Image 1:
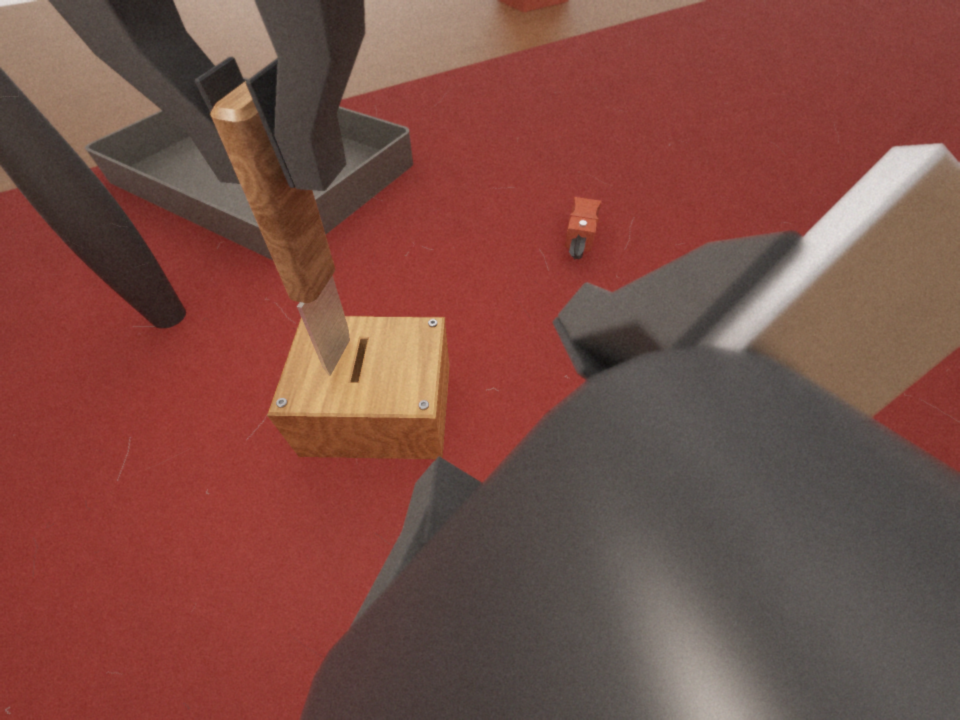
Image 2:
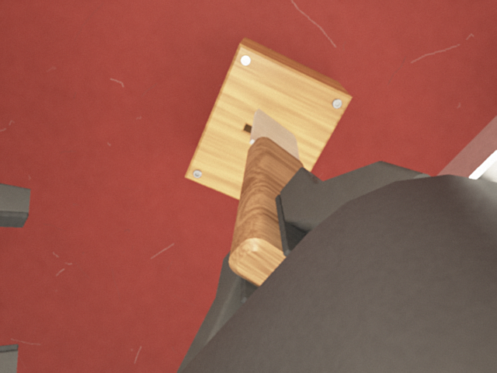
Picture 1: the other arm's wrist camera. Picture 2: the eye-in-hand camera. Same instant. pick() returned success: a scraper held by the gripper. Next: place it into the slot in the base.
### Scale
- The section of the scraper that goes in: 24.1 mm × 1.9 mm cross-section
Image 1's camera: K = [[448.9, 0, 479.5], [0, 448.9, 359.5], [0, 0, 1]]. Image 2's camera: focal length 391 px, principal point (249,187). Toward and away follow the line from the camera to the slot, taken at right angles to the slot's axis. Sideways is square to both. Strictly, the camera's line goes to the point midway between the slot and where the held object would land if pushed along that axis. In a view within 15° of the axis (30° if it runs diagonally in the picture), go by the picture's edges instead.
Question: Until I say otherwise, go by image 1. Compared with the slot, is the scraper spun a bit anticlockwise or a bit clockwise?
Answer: clockwise
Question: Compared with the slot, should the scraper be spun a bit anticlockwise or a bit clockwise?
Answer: anticlockwise
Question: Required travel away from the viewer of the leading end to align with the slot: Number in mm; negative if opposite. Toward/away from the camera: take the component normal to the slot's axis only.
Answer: -4.2
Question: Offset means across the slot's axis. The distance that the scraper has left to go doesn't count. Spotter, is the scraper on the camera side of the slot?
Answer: No
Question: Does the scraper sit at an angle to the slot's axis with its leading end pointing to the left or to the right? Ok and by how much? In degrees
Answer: left, 2°
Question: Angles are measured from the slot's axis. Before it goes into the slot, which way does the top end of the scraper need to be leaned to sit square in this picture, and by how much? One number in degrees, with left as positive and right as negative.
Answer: 2°
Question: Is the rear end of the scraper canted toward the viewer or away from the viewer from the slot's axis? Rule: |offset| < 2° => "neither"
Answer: neither
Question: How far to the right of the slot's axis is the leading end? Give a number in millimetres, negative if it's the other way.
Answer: -8.1
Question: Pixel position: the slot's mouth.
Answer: (359,358)
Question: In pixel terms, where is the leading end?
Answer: (339,357)
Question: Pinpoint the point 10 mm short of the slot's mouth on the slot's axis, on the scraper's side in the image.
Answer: (354,345)
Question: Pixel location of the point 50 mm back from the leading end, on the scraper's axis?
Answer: (311,278)
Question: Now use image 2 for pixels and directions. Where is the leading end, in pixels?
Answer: (275,122)
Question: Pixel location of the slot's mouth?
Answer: (267,137)
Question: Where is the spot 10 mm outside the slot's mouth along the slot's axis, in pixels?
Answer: (267,144)
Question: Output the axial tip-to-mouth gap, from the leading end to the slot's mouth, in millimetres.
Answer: 0.8 mm
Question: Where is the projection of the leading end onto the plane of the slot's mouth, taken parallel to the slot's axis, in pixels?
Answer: (275,121)
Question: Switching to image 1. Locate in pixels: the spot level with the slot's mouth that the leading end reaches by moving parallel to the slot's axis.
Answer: (340,358)
